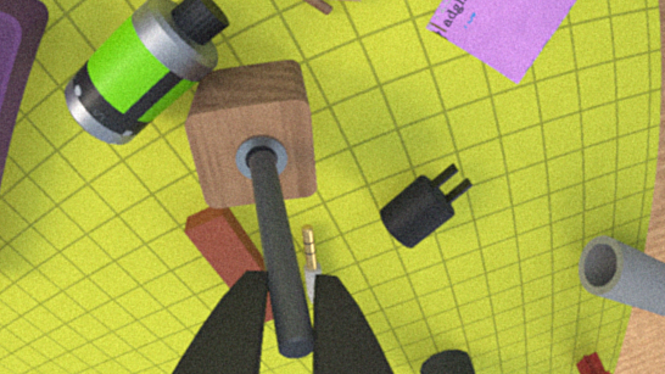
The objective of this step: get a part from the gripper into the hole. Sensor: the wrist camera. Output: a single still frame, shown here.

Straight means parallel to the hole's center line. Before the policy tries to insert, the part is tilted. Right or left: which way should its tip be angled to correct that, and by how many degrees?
Right, 6 degrees
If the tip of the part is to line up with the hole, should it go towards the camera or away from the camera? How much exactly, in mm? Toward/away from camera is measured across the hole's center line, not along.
2.9 mm away
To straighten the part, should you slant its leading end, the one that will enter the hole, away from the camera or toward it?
away
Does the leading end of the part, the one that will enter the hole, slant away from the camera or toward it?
toward
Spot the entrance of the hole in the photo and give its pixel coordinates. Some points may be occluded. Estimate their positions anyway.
(261, 159)
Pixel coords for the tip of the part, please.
(261, 160)
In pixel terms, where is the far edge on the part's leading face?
(261, 169)
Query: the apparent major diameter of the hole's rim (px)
33
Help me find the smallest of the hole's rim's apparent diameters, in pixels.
28
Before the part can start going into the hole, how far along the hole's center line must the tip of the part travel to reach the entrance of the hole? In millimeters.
5.7 mm
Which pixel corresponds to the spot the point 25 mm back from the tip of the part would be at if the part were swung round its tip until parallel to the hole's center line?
(262, 202)
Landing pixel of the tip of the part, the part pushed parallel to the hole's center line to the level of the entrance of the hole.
(261, 152)
